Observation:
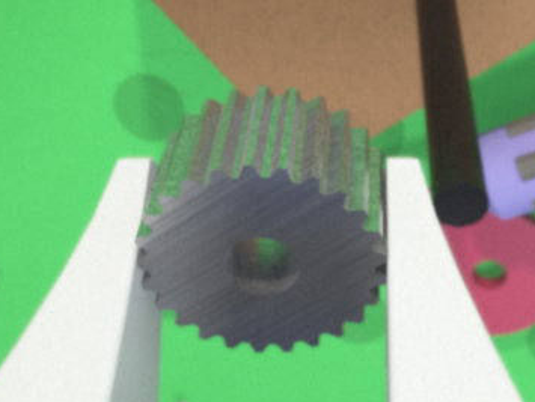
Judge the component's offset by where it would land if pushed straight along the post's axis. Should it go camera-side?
No.
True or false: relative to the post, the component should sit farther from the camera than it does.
True
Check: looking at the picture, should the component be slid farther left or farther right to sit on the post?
Farther right
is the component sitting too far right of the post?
no
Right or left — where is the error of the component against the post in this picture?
Left
